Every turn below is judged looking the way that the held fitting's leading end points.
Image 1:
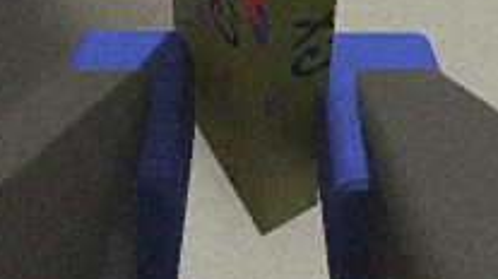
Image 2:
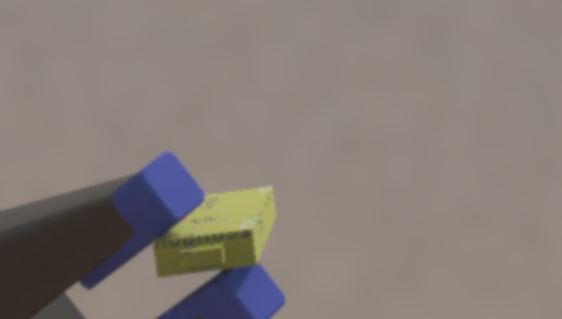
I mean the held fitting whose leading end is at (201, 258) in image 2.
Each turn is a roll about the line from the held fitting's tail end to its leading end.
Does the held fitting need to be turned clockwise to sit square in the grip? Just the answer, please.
Yes
